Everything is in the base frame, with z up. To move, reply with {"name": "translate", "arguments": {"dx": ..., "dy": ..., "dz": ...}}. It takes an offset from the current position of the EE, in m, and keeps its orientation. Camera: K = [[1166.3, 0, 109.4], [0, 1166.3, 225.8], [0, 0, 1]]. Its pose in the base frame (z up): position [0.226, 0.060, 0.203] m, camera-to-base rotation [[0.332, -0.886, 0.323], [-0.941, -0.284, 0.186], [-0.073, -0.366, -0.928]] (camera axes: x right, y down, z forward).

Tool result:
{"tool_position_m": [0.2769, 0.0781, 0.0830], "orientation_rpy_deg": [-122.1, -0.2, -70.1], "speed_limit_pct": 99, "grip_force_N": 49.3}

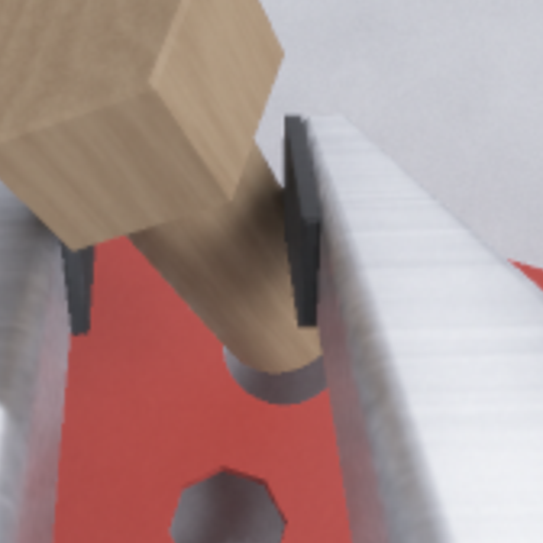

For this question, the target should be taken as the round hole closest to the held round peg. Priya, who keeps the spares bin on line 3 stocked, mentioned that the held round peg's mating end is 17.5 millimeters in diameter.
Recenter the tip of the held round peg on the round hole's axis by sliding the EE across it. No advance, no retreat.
{"name": "translate", "arguments": {"dx": 0.0041, "dy": -0.0007, "dz": 0.0000}}
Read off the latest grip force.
49.3 N
